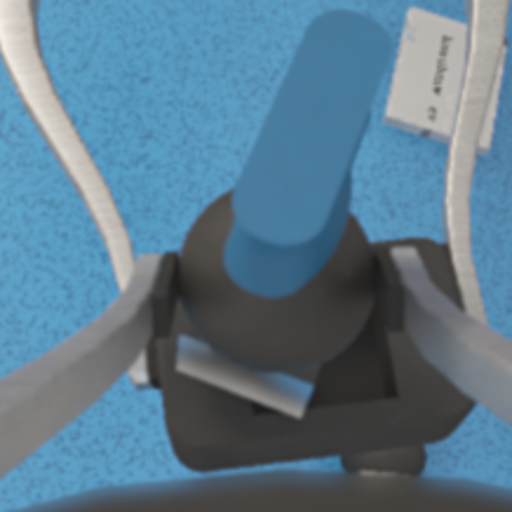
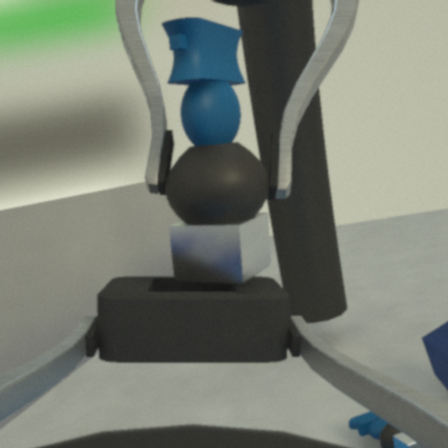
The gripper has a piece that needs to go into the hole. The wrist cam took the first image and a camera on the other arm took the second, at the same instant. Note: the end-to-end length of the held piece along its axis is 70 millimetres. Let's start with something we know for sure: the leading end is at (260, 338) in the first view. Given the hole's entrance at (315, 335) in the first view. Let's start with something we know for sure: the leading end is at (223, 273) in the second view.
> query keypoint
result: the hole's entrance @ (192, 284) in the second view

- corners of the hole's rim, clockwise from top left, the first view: (235, 276), (374, 260), (398, 397), (253, 415)
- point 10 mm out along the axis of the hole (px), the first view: (319, 319)
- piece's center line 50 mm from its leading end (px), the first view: (295, 201)
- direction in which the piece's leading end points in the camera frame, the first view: [-0.10, 0.47, 0.88]
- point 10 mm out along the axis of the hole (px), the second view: (191, 252)
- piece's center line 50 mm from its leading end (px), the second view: (210, 104)
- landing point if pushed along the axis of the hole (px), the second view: (223, 284)
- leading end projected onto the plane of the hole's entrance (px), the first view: (260, 344)
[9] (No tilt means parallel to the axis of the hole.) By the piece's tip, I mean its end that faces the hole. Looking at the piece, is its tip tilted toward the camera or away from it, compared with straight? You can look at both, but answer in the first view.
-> toward
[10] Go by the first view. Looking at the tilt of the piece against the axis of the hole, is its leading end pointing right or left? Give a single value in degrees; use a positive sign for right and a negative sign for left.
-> -4
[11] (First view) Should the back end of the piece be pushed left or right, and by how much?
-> Left, 4°
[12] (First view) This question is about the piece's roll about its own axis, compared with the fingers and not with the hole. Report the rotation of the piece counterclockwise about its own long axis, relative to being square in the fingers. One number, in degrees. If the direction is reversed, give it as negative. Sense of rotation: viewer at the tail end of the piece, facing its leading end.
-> -21
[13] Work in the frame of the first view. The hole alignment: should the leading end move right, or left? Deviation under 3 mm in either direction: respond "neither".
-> right
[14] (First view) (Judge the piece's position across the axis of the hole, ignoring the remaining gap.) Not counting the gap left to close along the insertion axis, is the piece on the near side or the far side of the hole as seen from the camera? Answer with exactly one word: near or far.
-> near
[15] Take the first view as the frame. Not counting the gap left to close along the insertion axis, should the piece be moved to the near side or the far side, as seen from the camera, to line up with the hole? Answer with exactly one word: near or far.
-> far
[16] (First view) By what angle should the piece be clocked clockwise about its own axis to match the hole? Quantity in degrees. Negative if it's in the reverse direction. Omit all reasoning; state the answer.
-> -28
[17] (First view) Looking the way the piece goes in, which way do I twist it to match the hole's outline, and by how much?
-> Counterclockwise, 28°
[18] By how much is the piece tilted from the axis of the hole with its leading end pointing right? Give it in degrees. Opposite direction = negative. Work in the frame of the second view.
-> 5
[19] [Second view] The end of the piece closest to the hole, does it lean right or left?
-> It leans right.
